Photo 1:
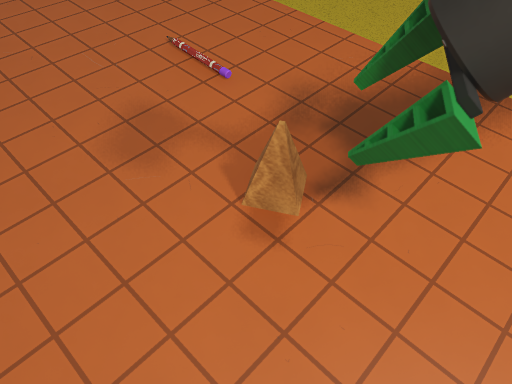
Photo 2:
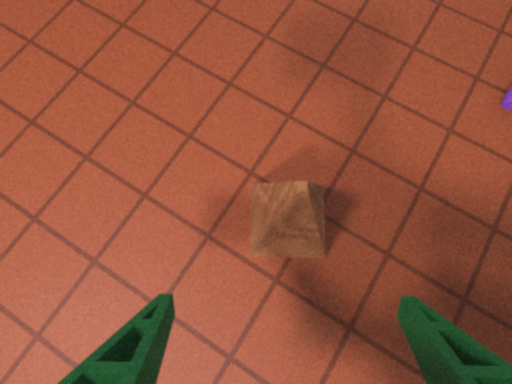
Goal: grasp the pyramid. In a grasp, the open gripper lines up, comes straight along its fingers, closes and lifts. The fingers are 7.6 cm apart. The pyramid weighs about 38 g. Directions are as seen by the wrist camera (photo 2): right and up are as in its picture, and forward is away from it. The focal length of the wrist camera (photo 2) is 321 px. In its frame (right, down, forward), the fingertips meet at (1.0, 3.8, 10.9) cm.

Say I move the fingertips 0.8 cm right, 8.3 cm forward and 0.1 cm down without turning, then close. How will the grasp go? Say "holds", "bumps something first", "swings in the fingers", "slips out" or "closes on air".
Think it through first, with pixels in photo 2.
Open fingertips: (222, 258) and (349, 259)
Their height above the table: 1.4 cm
Way in: clear.
Between the pads: nothing. They close 0.4 cm short of it.
Answer: closes on air

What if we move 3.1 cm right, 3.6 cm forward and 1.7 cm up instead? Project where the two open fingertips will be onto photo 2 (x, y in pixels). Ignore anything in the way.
(262, 238) and (430, 239)

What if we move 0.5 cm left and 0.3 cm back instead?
(155, 307) and (386, 309)

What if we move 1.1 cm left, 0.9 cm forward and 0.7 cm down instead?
(150, 314) and (358, 316)

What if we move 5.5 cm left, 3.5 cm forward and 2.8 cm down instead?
(71, 339) and (240, 341)
